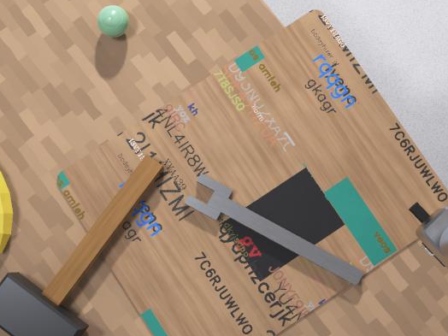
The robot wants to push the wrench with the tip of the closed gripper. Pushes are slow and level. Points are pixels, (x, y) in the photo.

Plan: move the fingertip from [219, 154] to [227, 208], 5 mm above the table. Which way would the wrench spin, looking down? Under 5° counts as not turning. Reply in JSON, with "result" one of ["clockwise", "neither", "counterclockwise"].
{"result": "counterclockwise"}
